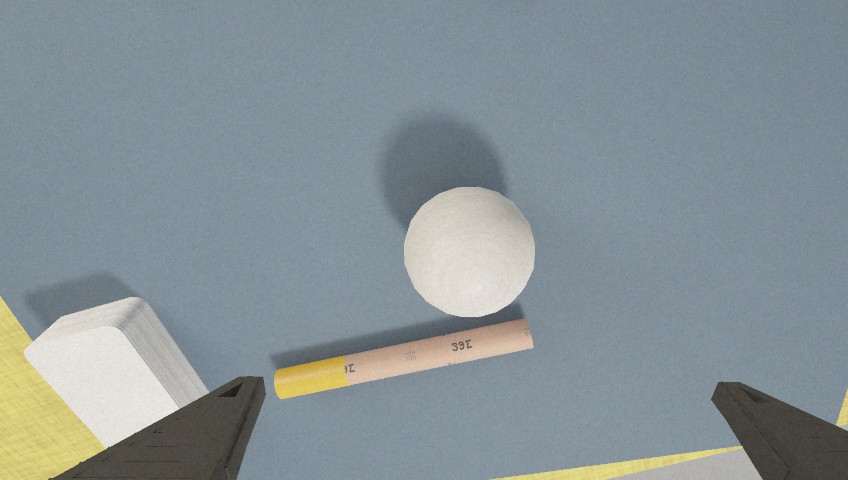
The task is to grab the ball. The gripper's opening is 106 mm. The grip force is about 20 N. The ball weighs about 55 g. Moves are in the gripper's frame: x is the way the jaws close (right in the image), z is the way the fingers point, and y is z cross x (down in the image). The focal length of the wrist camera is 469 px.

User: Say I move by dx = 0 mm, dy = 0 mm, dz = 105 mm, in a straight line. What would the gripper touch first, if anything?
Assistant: Nothing
